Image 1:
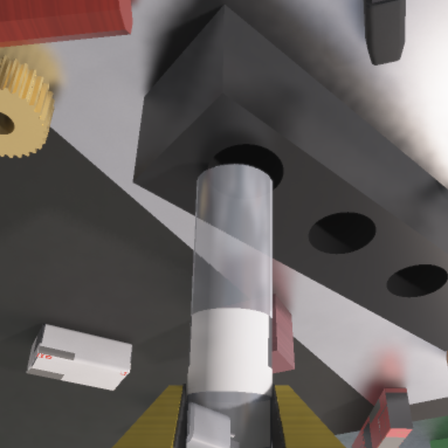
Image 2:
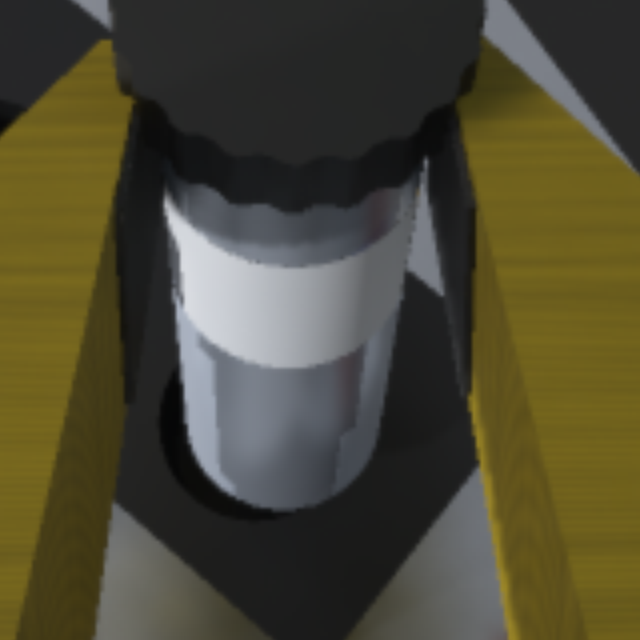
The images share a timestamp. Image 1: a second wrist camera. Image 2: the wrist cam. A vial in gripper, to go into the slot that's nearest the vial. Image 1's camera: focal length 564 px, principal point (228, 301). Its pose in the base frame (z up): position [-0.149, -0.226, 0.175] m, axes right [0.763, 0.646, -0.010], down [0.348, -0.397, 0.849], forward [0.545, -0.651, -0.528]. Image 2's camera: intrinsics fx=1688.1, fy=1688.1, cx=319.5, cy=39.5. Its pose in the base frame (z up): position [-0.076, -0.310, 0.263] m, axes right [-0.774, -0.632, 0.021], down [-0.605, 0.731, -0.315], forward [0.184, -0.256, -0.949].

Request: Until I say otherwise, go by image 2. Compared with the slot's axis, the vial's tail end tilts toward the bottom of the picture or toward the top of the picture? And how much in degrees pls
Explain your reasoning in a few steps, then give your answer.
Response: Tip at (283, 417)
50 mm back along its center line: (289, 238)
If it were straight, that would be at (283, 364)
The difference has a component of 128.2 px toward the top of the picture
At about 10.1 px/mm, that's 128.2 / 10.1 = 12.7 mm
Its tail end leans asin(12.7 / 50) = 15° that way, so its tip points toward the bottom of the picture
Final answer: 15 deg up
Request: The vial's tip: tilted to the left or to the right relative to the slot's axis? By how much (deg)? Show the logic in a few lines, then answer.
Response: Tip at (283, 417)
50 mm back along its center line: (289, 238)
If it were straight, that would be at (283, 364)
The difference has a component of 5.5 px to the right
At about 10.13 px/mm, that's 5.5 / 10.13 = 0.5 mm
Its tail end leans asin(0.5 / 50) = 1° that way, so its tip points to the left
Final answer: 1 deg left
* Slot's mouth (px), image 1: (245, 173)
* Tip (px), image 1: (234, 181)
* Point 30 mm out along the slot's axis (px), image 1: (246, 247)
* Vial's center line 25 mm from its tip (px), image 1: (232, 254)
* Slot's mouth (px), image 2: (255, 420)
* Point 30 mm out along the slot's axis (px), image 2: (251, 393)
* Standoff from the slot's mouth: 3.8 mm
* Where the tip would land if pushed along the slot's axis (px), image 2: (283, 420)
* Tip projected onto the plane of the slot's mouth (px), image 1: (234, 173)
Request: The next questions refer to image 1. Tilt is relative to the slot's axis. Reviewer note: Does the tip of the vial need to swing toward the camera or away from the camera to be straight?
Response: The tip needs to swing 15° away from the camera.
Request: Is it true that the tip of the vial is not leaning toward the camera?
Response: No
